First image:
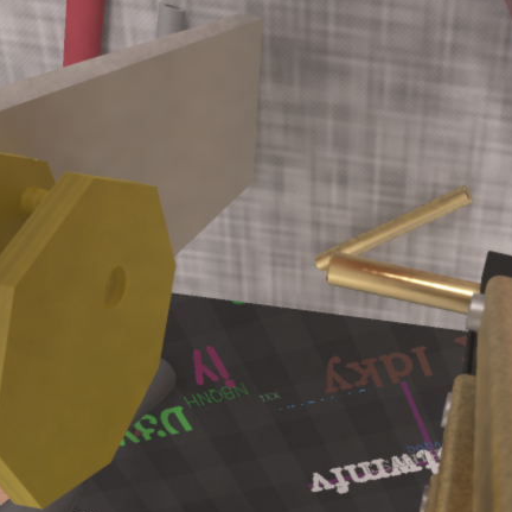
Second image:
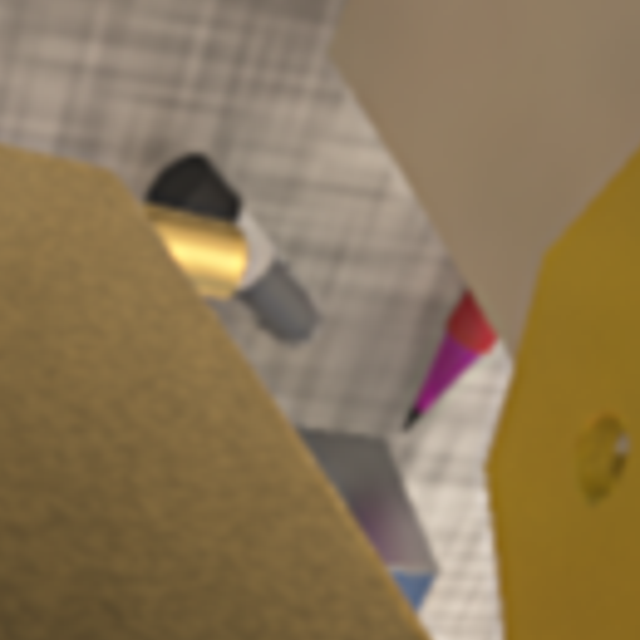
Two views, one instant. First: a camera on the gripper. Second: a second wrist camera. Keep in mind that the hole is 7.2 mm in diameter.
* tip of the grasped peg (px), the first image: (330, 267)
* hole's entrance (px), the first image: (117, 288)
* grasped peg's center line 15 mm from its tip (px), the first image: (406, 284)
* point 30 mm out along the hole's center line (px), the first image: (301, 327)
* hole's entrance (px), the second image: (599, 457)
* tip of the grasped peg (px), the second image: (235, 263)
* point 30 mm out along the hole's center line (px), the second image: (290, 396)
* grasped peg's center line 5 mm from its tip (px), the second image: (183, 251)
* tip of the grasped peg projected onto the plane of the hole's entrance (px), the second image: (513, 326)
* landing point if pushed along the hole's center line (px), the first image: (173, 232)
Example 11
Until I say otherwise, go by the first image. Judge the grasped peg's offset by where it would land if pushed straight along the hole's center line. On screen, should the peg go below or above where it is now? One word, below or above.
below
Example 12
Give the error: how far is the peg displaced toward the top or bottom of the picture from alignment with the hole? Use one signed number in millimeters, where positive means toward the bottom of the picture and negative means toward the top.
-11.6 mm
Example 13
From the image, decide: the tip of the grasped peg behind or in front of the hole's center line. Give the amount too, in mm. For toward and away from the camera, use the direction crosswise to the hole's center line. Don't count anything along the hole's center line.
behind, 17.7 mm
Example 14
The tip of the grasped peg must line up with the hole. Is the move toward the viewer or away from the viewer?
toward
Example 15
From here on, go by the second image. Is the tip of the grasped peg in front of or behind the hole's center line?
behind
